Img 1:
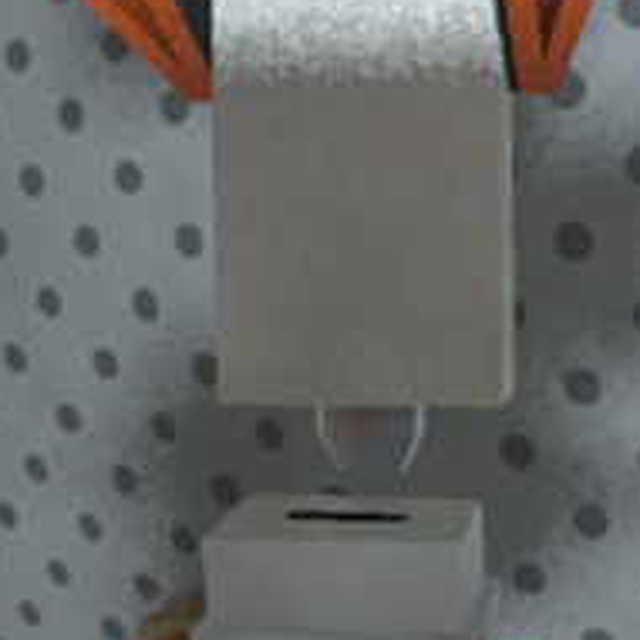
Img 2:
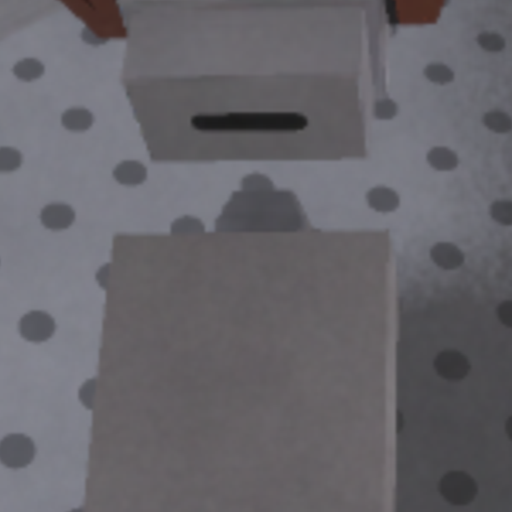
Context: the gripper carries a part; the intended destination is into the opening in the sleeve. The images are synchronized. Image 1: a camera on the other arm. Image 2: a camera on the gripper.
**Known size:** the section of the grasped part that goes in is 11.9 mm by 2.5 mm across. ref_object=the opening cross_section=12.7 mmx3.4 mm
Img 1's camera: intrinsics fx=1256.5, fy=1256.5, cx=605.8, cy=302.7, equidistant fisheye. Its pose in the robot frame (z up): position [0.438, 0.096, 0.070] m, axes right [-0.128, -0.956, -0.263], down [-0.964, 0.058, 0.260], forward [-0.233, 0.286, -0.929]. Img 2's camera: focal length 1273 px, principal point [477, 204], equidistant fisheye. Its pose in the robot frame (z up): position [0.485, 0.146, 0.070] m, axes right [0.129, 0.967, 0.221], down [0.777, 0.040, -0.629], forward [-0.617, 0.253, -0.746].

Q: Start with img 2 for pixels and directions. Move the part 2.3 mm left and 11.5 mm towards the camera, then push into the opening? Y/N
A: No. Swing the part's tail end 3° towards the camera, pivoting on its tip. Then make that move, and push it straight in.
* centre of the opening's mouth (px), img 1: [346, 516]
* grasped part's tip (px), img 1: [371, 471]
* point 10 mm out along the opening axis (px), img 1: [341, 418]
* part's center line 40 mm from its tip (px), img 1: [365, 96]
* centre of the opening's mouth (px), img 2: [249, 122]
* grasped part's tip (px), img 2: [263, 193]
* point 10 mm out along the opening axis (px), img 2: [240, 202]
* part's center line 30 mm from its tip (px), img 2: [246, 447]
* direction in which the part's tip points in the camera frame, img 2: [-0.01, -0.88, 0.48]
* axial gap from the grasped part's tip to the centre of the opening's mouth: 1.6 mm
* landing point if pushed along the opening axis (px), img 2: [264, 181]
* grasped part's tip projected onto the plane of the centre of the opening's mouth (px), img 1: [372, 486]

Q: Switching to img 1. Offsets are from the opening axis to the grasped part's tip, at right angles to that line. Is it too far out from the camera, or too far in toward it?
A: Too far out from the camera, 11.4 mm.

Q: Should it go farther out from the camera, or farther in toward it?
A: Farther in toward the camera, 11.4 mm.
